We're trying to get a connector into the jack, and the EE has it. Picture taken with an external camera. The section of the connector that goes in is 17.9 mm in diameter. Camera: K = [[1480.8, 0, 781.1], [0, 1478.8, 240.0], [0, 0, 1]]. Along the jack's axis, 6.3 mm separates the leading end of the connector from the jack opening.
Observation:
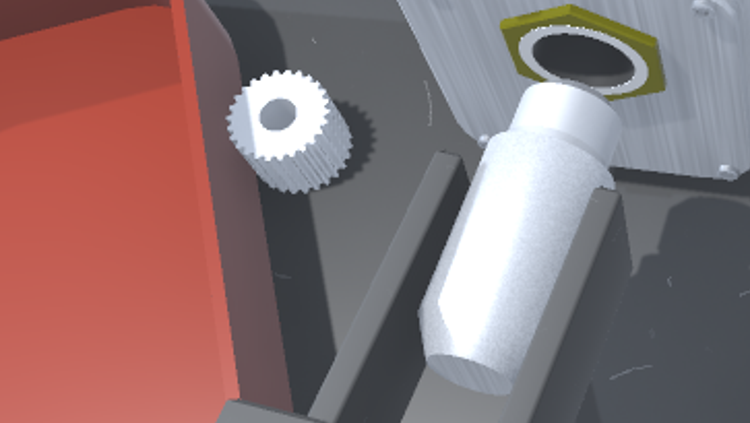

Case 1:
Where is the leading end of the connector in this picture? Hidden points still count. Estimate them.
x=577, y=100
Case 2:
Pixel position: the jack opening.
x=583, y=61
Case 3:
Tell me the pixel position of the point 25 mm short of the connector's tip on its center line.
x=529, y=223
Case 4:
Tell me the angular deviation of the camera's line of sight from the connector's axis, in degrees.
62
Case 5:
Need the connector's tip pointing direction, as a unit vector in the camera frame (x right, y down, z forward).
[0.26, -0.86, 0.44]
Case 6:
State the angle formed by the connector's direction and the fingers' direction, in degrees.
5
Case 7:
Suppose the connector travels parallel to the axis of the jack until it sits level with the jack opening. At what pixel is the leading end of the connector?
x=585, y=69
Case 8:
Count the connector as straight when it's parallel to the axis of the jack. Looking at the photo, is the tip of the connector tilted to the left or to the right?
To the right.
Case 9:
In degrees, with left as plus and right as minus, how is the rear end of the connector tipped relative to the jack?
+7°
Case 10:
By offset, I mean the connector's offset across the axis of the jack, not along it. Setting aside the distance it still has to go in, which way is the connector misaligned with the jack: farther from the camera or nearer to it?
Farther
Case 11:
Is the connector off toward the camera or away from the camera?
away from the camera
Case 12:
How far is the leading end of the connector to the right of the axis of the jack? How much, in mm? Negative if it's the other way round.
0.6
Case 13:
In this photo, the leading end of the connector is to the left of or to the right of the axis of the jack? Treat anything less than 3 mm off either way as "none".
none
